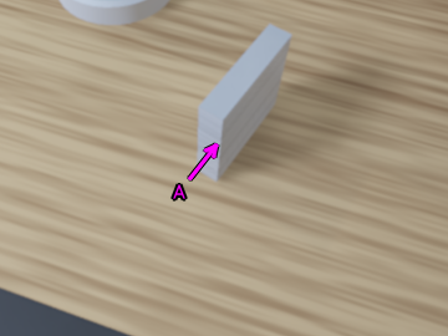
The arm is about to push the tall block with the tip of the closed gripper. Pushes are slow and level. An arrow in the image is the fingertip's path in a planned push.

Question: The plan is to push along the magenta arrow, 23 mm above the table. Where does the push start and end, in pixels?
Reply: From [190, 178] to [216, 145]

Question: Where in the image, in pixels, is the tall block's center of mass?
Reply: [242, 105]

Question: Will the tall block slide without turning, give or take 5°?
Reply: Yes
